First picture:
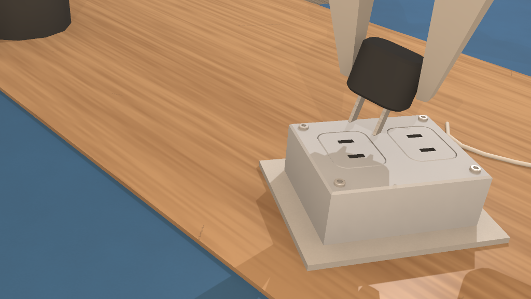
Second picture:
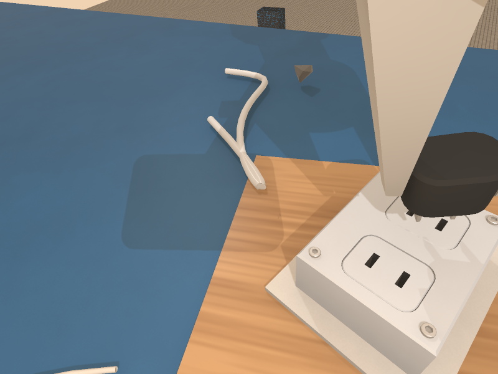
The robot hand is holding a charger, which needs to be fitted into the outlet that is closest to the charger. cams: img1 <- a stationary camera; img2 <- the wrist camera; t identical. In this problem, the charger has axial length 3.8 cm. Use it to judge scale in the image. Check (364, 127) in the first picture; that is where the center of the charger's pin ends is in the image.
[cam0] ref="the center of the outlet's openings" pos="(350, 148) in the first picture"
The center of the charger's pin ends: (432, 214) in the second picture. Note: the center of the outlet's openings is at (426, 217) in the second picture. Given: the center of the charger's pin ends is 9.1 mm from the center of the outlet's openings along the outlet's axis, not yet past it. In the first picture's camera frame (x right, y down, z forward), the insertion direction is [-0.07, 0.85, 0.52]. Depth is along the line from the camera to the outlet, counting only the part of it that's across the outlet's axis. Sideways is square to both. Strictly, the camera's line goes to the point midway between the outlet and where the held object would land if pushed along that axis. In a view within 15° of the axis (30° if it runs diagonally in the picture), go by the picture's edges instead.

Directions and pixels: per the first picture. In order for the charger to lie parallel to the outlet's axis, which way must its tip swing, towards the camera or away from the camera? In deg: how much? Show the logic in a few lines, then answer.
If it were straight, the charger would be seen about 62° from end-on
It's seen about 69° from end-on
Its back end leans 69 - 62 = 7° away from the camera, so its tip points towards the camera
Answer: away, 7 deg
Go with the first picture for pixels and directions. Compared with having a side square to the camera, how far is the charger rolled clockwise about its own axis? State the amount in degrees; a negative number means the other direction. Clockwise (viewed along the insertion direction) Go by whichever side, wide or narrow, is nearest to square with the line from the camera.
17
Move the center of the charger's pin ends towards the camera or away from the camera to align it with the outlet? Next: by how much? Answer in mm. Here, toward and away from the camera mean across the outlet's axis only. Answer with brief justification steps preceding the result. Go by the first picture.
The first picture: tip at (364, 127), outlet at (350, 148)
The second picture: tip at (432, 214), outlet at (426, 217)
Let g be the gap along the axis, d the offset away from the first picture's camera, and s the offset to the right in the first picture
s ≈ 4.1 mm
In the first picture it looks 10.3 mm out along the axis: 0.87 g + 0.5 d = 10.3
In the second picture it looks 2.1 mm out along the axis: 0.71 g - 0.41 d - 0.58 s = 2.1
Solving: g = 9.1 mm, d = 4.8 mm
Answer: towards, 4.8 mm
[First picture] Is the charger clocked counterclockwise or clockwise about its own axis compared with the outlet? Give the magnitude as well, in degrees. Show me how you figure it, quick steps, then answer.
Across its tip, its midline runs from (350, 120) to (377, 134)
Matched to the outlet, that would run from (357, 120) to (370, 135)
So it's rolled about 40° counterclockwise
Answer: counterclockwise, 40 deg
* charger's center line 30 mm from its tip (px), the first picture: (390, 66)
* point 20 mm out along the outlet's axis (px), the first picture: (357, 109)
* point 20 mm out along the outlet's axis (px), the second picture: (441, 185)
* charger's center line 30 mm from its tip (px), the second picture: (450, 170)
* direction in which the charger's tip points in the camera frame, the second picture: [0.25, 0.57, 0.78]
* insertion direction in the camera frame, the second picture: [0.09, 0.71, 0.70]
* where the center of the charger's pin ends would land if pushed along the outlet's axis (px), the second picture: (426, 228)
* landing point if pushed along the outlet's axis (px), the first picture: (360, 144)
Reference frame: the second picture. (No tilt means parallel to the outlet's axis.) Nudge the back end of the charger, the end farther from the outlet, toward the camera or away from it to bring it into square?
Away from it
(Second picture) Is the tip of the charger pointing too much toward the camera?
No
